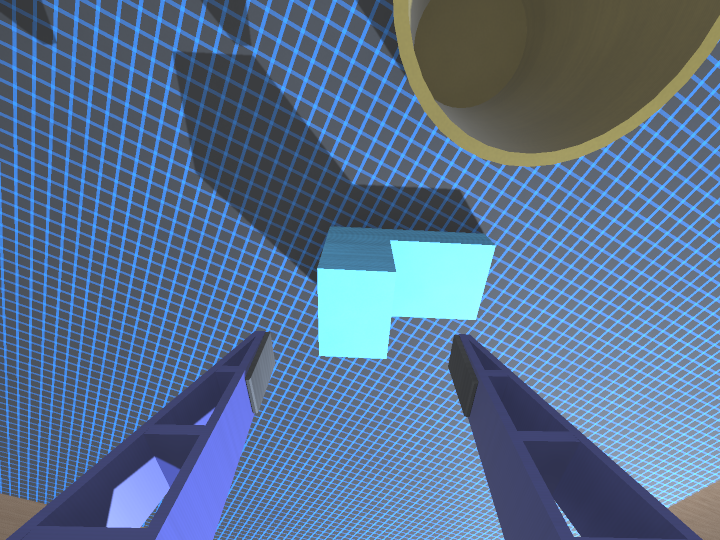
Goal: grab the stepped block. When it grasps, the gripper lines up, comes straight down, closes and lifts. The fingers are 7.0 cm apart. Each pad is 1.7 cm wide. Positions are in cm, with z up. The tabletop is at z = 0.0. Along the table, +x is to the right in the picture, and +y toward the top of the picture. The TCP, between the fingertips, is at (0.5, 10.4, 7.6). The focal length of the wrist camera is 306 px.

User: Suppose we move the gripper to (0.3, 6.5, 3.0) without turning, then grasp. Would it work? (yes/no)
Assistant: no

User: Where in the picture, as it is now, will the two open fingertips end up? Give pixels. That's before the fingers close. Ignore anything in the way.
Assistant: (298, 346) and (417, 347)
